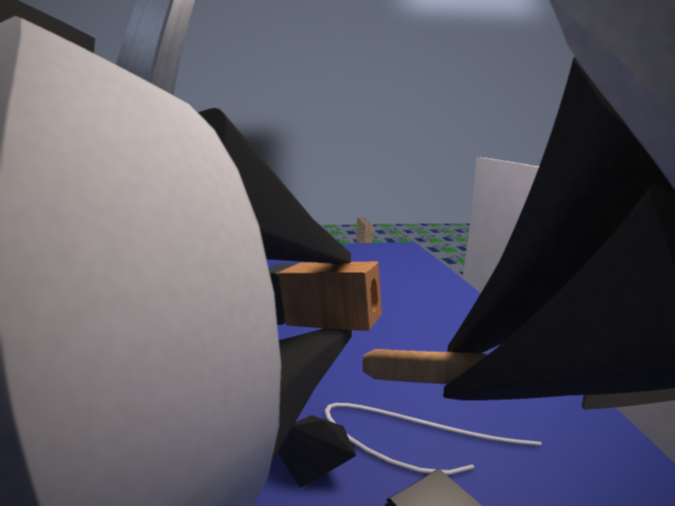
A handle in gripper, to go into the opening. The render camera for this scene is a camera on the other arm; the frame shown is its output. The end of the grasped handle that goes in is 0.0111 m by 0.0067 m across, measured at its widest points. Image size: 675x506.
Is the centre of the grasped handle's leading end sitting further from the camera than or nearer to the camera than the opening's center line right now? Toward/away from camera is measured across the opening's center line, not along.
nearer
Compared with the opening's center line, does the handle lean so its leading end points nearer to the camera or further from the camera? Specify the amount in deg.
0°
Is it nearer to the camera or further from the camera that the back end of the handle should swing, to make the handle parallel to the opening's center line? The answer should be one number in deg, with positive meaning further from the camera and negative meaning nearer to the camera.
0
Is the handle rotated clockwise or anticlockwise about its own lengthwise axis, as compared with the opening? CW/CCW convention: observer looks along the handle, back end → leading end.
clockwise
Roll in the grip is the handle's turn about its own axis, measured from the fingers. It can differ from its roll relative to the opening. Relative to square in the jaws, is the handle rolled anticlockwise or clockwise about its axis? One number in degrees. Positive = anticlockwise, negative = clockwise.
+32
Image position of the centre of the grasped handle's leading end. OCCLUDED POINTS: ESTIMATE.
(364, 363)
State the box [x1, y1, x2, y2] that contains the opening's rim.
[370, 278, 377, 311]
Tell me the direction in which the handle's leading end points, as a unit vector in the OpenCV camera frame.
[-0.92, 0.03, 0.39]
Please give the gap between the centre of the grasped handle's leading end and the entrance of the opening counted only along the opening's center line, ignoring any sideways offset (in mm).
0.1 mm
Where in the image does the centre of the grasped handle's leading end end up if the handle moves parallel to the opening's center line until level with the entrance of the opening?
(364, 363)
